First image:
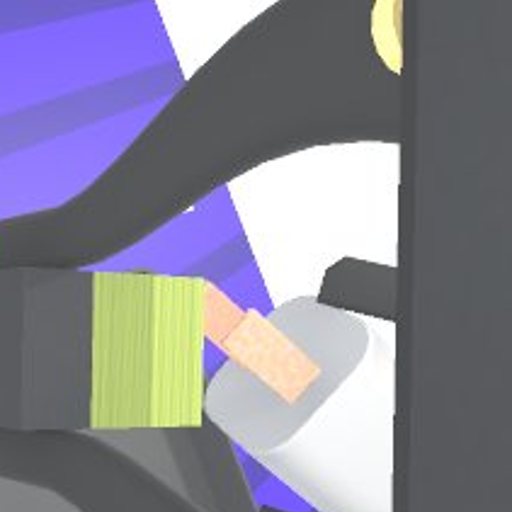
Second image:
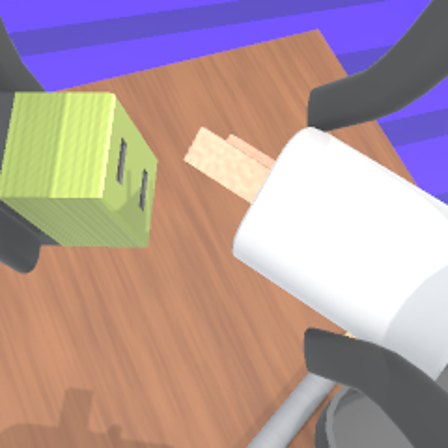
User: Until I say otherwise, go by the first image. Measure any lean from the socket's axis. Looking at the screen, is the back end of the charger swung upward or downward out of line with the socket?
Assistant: downward

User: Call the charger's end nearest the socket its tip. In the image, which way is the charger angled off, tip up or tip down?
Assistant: Tip up

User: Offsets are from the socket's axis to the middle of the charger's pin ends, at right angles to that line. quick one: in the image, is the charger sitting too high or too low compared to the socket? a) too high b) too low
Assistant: a

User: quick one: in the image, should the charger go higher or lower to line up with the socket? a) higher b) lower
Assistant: b

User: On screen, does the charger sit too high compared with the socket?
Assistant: Yes
